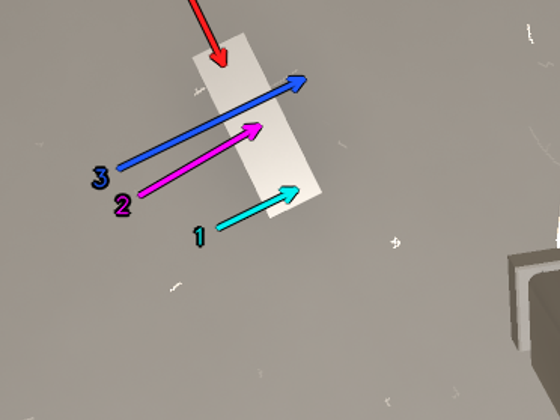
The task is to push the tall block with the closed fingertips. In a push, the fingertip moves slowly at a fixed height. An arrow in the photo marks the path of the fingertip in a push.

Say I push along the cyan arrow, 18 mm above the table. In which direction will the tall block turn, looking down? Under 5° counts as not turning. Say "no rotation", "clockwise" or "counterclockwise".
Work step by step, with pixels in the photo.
The push goes from [218, 227] to [295, 190].
In the photo, it goes mostly right.
The center of mass is at [258, 128].
The push's line passes below the center of mass.
Pushing right, below the center of mass, turns it counterclockwise.
Answer: counterclockwise
